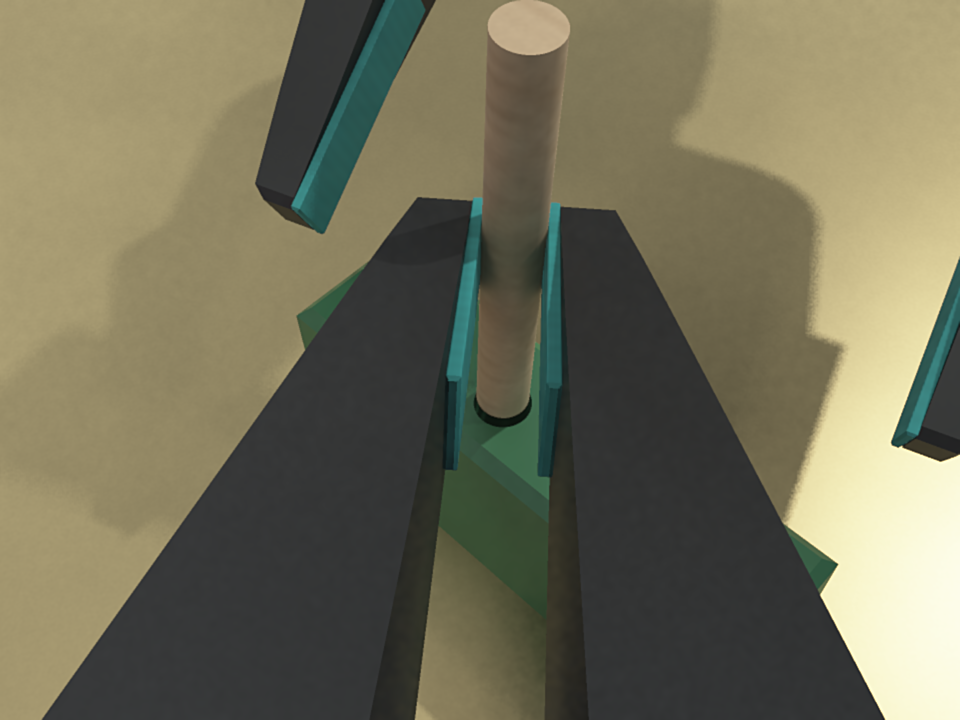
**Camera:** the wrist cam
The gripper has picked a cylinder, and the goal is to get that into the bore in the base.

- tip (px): (502, 394)
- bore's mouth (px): (502, 402)
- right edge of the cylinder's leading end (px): (529, 395)
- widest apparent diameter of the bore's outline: 58 px
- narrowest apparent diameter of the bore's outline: 48 px
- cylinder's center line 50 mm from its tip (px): (519, 164)
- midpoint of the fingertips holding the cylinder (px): (513, 239)
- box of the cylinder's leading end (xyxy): [476, 372, 529, 417]
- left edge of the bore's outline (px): (473, 402)
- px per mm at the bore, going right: 6.5
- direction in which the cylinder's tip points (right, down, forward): [-0.02, 0.54, 0.84]
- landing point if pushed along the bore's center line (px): (502, 401)

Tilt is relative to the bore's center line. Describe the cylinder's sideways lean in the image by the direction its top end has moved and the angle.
Right, 2°

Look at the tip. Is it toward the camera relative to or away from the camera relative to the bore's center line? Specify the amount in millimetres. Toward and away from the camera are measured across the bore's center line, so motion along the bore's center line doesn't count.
away, 0.2 mm

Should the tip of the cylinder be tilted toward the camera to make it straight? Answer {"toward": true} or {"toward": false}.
{"toward": true}

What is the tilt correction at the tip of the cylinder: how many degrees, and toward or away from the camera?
3° toward the camera
